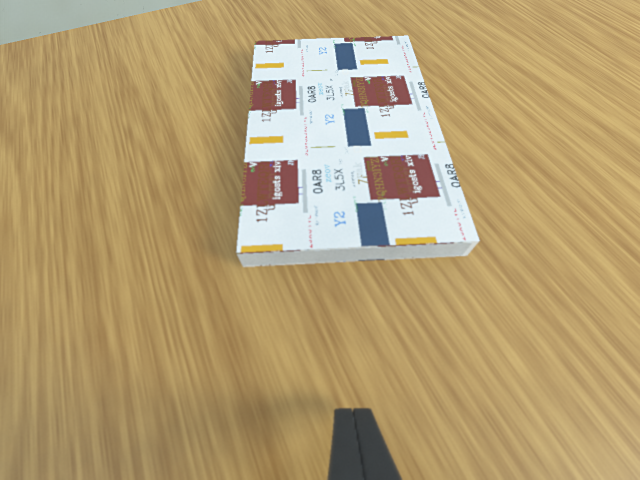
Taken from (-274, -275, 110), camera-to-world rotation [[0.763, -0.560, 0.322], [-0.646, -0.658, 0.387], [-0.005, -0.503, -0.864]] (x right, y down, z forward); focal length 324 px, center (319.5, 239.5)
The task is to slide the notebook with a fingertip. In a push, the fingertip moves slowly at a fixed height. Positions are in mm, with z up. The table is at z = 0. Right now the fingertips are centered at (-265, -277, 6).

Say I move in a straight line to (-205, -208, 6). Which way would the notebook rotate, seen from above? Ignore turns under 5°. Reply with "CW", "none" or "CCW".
none
